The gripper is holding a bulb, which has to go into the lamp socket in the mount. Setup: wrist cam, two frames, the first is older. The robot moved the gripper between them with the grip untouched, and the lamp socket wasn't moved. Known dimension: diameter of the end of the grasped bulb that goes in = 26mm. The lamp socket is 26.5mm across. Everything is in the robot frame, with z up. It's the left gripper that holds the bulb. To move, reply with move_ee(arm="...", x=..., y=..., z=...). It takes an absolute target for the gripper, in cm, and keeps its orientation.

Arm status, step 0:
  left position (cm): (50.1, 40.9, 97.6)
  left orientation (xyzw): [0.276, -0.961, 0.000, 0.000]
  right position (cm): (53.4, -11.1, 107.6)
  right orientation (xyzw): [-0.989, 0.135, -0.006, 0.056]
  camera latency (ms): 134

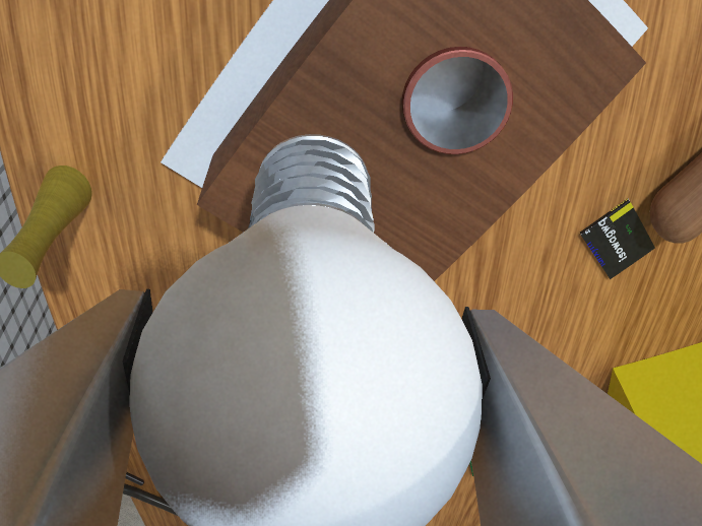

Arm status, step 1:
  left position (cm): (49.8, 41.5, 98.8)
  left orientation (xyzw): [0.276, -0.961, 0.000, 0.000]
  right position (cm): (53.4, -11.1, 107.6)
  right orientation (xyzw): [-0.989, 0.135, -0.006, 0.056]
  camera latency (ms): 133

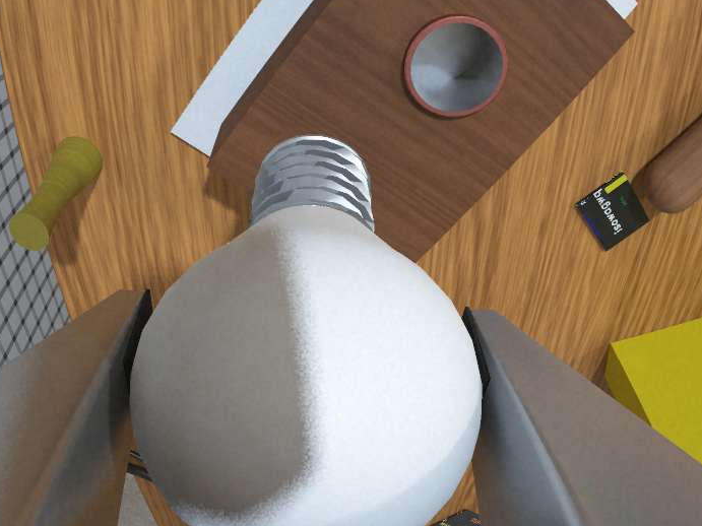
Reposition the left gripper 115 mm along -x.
move_ee(arm="left", x=38.3, y=41.5, z=98.8)
